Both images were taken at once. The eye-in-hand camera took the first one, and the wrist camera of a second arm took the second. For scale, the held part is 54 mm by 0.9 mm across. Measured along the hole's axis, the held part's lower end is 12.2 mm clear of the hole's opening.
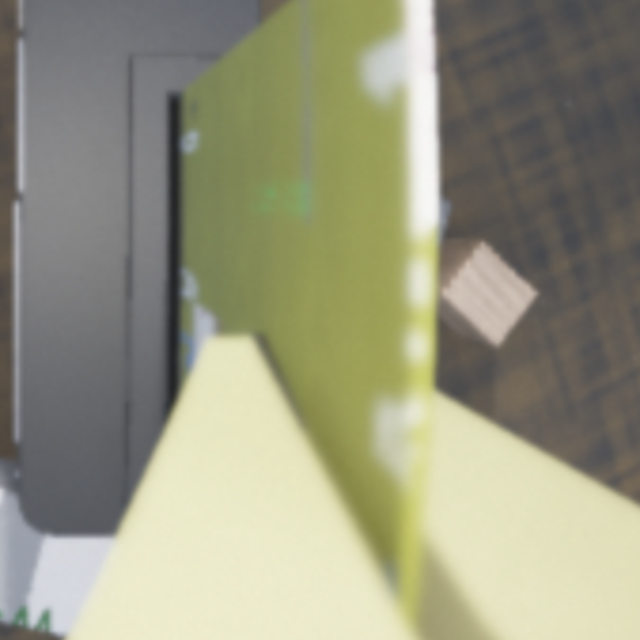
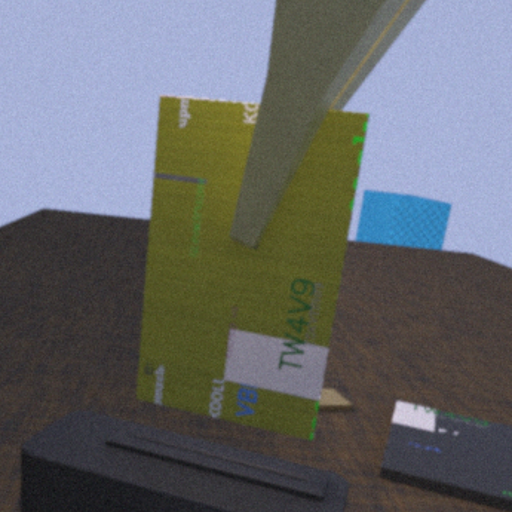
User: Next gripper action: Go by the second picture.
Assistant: It's lined up and straight, so guide it straight in.
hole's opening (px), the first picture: (175, 285)
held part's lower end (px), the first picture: (186, 295)
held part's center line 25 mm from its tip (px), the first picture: (215, 320)
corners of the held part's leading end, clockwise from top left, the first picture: (183, 100), (190, 100), (185, 482), (178, 482)
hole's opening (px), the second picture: (215, 456)
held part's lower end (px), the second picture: (221, 418)
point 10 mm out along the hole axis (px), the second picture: (219, 425)
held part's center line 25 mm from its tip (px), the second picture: (231, 336)
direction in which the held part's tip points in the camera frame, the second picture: [-0.11, 0.95, 0.30]
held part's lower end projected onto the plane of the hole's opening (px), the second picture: (216, 456)
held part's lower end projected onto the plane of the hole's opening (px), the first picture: (175, 286)
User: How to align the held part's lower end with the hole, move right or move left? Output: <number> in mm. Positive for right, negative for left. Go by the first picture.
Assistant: 0.0
